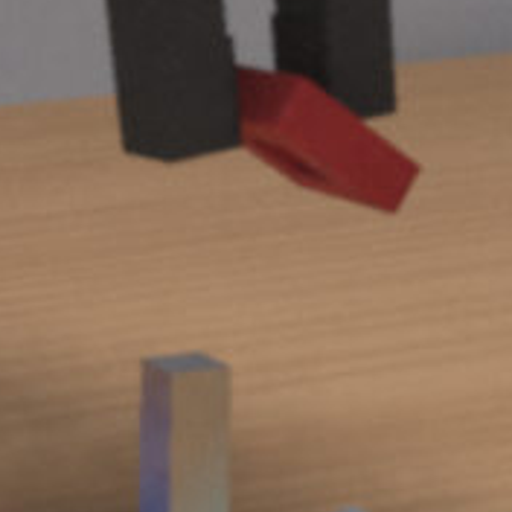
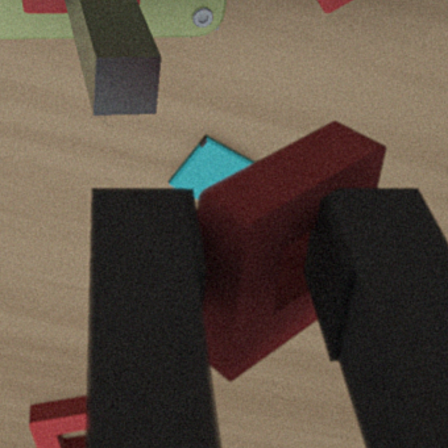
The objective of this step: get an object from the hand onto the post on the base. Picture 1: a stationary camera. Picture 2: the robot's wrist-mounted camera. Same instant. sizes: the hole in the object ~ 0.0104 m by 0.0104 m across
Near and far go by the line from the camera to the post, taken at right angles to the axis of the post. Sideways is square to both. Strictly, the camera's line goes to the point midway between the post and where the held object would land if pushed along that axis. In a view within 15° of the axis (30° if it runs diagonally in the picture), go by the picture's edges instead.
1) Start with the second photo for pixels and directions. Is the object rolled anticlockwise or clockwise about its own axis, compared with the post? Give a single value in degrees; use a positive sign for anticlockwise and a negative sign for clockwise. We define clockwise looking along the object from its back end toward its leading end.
3
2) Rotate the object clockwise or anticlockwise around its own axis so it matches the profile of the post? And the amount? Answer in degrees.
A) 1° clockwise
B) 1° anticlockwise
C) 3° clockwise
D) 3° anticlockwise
C
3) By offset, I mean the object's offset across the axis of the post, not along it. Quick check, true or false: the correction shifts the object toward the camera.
True
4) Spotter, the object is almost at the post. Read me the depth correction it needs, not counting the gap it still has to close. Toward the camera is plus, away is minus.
+10 mm
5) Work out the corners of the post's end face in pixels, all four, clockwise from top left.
(96, 57), (161, 56), (156, 114), (93, 115)
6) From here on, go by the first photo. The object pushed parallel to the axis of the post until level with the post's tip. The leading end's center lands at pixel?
(280, 362)
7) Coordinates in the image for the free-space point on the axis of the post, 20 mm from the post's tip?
(188, 221)
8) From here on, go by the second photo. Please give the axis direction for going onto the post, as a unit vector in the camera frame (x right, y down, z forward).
[-0.13, -0.52, 0.84]
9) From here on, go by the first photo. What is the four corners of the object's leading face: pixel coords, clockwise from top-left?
(180, 104), (276, 128), (398, 217), (298, 187)
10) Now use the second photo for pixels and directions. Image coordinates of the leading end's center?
(260, 232)
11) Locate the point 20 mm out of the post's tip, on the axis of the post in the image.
(151, 161)
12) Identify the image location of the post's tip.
(126, 86)
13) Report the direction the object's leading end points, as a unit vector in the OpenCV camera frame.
[-0.64, -0.43, 0.64]
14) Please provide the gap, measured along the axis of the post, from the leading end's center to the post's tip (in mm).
29 mm
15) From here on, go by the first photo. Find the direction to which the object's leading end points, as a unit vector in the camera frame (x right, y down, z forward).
[-0.49, 0.87, 0.02]
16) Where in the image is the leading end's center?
(288, 159)
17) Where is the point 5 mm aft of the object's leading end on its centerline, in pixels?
(306, 127)
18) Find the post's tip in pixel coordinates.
(186, 362)
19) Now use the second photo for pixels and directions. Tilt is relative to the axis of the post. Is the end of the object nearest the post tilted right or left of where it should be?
left
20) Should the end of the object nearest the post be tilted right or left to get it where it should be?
right
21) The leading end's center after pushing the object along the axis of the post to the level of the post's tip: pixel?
(205, 116)
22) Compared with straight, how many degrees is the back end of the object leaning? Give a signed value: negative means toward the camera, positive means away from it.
+14°
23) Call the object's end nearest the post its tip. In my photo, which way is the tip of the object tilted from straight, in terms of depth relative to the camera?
Toward the camera
